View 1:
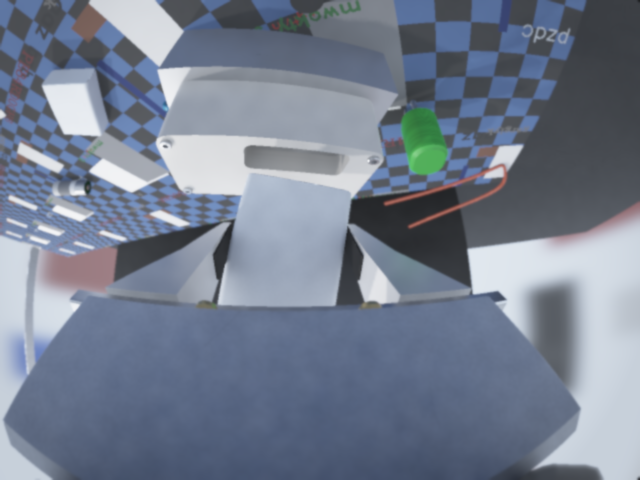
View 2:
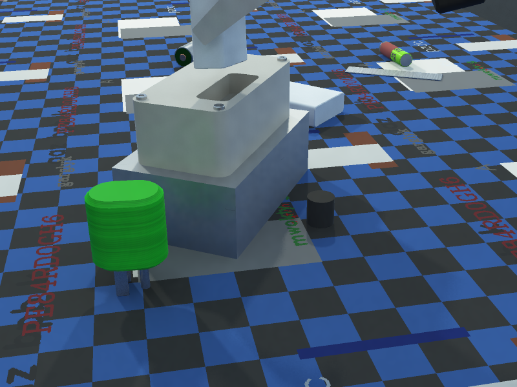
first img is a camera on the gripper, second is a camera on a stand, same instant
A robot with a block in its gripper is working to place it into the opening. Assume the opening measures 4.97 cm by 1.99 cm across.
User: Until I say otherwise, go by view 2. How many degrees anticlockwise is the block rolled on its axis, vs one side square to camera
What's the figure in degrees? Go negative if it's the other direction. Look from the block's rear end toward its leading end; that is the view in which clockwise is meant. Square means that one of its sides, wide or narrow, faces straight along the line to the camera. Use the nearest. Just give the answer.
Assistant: -18
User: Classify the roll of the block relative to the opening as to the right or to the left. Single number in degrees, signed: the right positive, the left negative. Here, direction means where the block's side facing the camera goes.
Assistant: +7
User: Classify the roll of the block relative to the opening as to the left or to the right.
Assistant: Right
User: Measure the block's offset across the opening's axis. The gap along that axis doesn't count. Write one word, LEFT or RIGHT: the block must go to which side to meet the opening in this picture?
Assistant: RIGHT
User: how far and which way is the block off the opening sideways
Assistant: 4 mm left
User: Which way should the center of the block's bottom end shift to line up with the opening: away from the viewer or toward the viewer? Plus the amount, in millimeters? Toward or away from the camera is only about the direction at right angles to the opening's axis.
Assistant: 1 mm away
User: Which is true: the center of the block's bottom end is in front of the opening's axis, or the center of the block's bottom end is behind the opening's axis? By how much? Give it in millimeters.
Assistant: 1 mm in front
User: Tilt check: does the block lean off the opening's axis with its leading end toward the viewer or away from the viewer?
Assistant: Toward
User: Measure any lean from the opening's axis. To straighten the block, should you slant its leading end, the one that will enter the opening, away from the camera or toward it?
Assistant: away
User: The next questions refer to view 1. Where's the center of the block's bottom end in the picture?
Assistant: (299, 188)
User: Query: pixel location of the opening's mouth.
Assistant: (296, 161)
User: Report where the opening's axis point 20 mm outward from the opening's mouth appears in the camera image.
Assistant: (295, 198)
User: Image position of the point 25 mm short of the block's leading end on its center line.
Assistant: (288, 240)
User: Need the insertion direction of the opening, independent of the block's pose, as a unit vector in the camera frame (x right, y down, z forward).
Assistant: [-0.02, -0.96, 0.27]
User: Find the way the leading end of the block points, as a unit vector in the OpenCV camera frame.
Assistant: [0.16, -0.96, 0.21]
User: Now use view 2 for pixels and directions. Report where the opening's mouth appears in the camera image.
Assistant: (228, 86)
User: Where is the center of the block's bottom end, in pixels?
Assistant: (221, 64)
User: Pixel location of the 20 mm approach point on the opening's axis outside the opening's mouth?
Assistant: (227, 51)
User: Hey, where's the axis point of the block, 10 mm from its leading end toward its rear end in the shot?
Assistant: (220, 46)
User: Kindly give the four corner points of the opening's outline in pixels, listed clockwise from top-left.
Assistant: (193, 97), (230, 72), (261, 75), (227, 102)
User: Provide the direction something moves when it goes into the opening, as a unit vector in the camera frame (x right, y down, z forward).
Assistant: [0.01, 0.89, 0.45]
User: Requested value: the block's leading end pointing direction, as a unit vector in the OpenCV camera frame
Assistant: [0.04, 0.96, 0.27]
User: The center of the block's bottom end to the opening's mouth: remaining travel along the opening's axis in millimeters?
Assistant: 13 mm
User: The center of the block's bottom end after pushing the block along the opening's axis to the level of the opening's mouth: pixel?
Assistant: (222, 86)
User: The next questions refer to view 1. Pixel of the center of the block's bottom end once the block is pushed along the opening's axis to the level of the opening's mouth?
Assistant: (299, 164)
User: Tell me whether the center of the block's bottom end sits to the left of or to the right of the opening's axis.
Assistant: Right
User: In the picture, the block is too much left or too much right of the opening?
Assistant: Too much right
